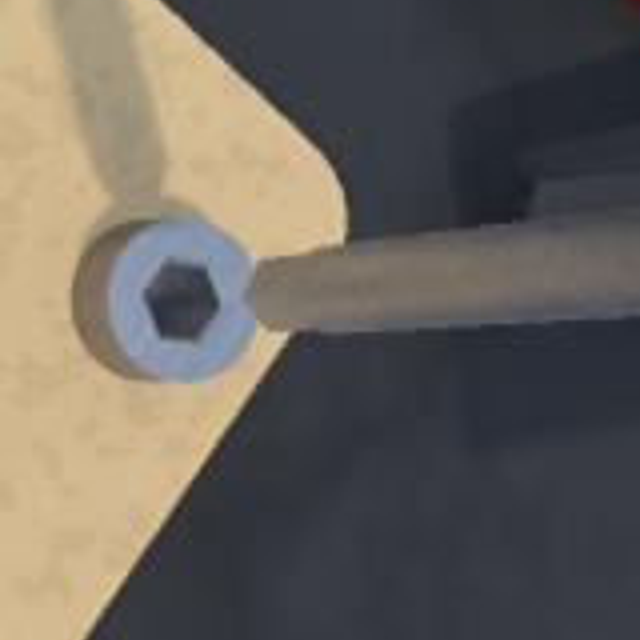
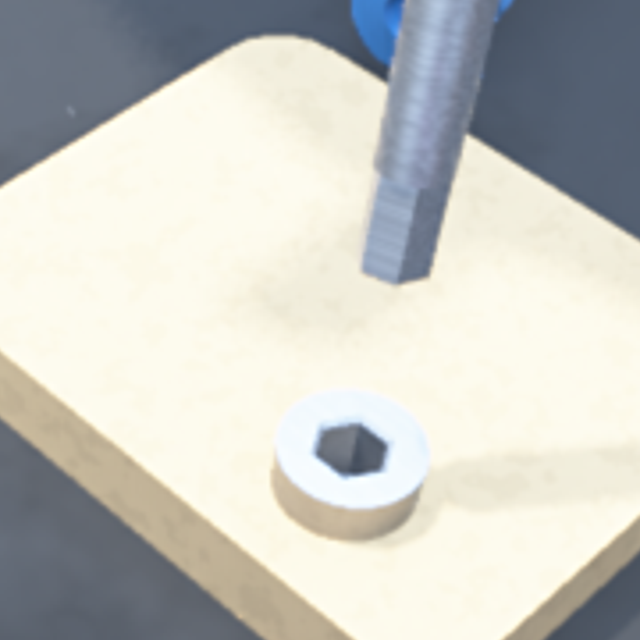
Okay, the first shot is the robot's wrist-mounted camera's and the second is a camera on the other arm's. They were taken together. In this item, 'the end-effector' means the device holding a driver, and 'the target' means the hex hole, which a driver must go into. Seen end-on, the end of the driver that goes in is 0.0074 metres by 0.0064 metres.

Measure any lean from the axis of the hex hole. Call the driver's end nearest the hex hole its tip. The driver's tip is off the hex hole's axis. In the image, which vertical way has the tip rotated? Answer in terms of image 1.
Down

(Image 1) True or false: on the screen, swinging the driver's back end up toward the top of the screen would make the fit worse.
True

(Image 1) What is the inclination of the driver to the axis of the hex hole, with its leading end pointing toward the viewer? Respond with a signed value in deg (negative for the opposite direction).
-14

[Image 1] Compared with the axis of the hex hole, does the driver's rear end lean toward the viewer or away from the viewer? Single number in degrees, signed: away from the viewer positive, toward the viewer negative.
-14

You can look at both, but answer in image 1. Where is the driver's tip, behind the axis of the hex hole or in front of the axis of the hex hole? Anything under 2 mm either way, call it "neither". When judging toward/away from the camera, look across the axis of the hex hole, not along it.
In front

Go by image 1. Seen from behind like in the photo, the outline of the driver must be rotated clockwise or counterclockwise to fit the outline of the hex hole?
clockwise

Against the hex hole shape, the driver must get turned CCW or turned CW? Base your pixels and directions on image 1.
CW
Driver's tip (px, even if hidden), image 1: [283, 293]
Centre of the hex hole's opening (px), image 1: [187, 300]
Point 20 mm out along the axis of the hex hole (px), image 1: [323, 298]
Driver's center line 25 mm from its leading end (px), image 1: [410, 282]
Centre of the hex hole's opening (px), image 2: [352, 446]
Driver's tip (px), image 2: [391, 268]
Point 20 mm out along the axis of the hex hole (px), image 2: [385, 302]
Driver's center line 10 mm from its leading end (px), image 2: [414, 168]
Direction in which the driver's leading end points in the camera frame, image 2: [-0.07, 0.73, 0.68]
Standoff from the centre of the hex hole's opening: 20 mm
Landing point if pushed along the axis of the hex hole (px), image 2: [359, 415]
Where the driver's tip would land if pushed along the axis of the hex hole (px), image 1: [144, 296]

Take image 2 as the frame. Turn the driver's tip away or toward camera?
away

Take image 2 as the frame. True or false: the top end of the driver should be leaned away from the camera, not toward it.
False
